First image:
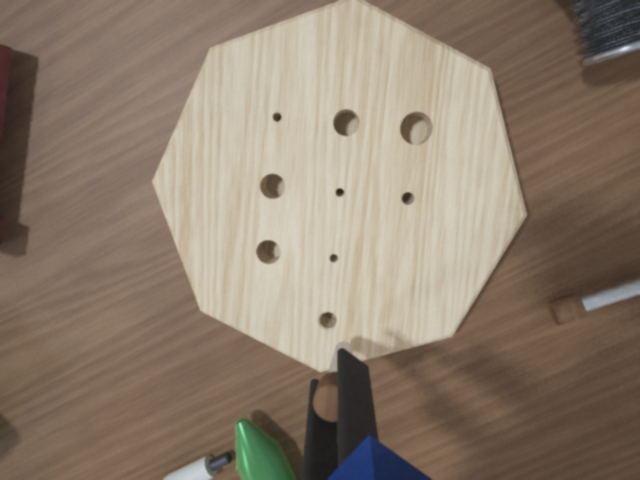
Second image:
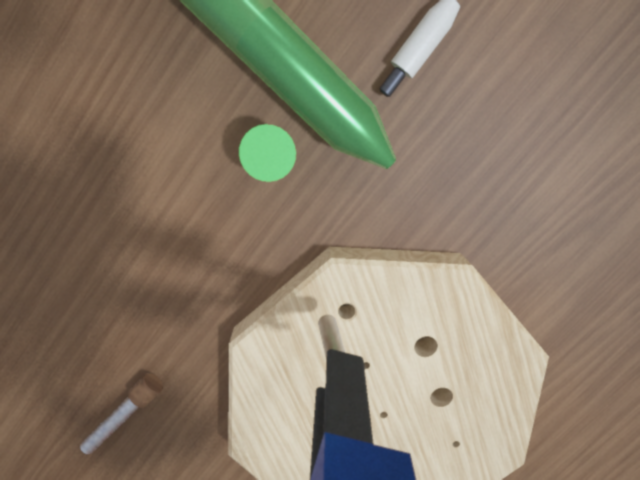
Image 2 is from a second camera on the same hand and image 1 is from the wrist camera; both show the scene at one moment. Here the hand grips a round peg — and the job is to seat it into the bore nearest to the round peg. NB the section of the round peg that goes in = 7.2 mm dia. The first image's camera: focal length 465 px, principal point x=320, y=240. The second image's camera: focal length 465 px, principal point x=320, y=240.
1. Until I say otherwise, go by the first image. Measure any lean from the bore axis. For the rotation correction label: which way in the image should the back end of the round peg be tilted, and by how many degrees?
Right, 4°
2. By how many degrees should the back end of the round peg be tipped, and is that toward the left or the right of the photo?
4°, toward the right.
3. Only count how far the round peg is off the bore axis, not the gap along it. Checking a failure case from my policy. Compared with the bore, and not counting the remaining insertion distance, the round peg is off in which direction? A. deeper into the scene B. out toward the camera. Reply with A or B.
A
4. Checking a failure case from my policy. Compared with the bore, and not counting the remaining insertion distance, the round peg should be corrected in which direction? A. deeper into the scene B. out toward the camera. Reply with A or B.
B
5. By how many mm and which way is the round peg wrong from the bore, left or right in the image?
7.3 mm right
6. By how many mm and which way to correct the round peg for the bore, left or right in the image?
7.3 mm left
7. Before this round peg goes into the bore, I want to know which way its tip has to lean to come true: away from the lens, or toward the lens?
Toward the lens
